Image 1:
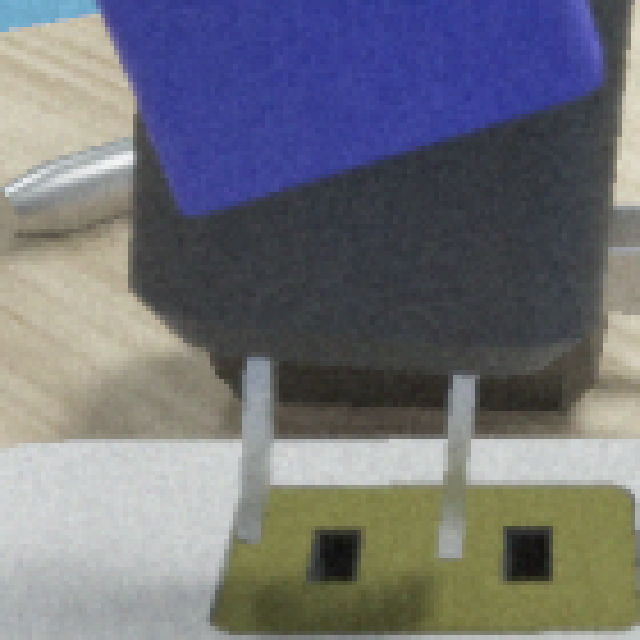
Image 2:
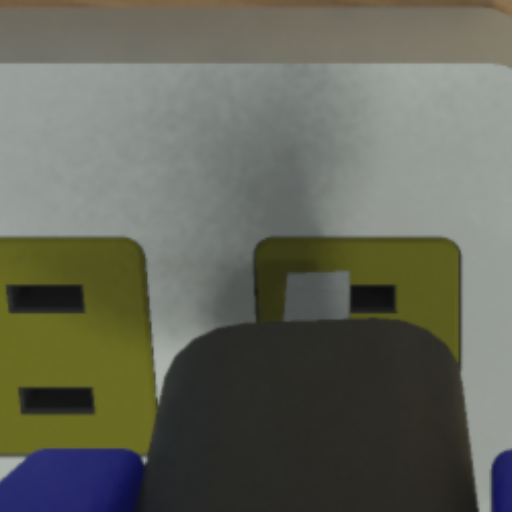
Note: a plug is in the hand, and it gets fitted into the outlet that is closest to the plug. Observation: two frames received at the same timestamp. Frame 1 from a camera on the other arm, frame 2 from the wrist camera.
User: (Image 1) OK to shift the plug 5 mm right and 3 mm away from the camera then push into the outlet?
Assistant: No. Tilt the plug's rear end 6° left and 4° toward the camera, pivoting on its tip. Then make that move, and slide it straight in.
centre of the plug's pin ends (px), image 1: (351, 535)
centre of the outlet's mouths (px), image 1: (431, 554)
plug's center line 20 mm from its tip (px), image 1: (372, 235)
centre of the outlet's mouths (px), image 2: (359, 350)
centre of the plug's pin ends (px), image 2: (321, 327)
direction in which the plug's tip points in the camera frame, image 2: [-0.07, -0.39, 0.92]
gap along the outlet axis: 3 mm
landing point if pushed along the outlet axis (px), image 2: (324, 310)
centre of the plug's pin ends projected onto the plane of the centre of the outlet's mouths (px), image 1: (353, 580)
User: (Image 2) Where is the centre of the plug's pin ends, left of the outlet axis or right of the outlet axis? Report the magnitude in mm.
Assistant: left, 4 mm
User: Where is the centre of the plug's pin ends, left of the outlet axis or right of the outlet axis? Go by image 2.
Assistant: left
